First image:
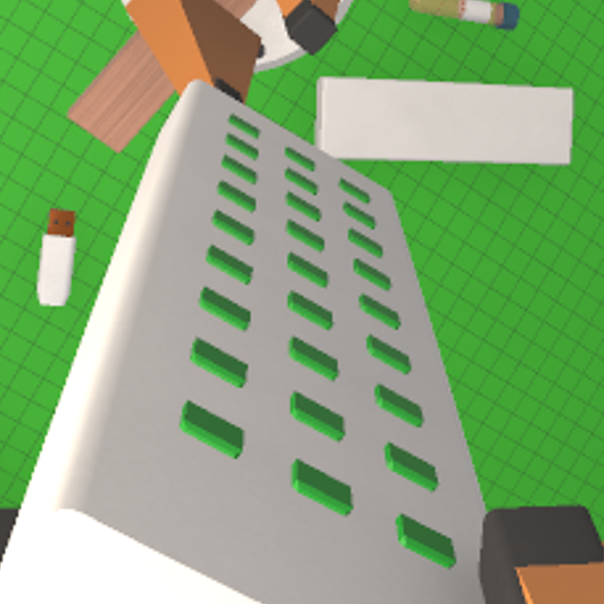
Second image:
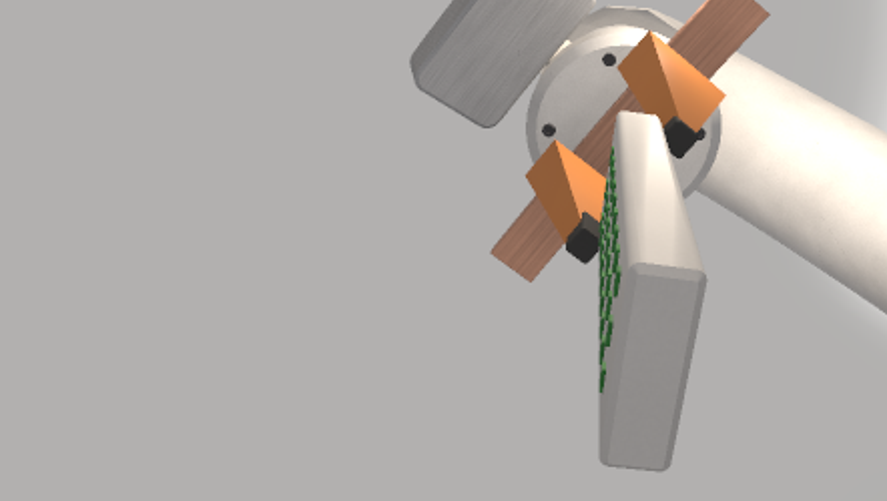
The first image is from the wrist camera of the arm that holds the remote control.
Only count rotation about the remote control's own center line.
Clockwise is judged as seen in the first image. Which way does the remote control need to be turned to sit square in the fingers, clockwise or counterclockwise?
counterclockwise
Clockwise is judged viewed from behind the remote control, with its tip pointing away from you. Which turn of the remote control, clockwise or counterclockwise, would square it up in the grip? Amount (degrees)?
32° counterclockwise
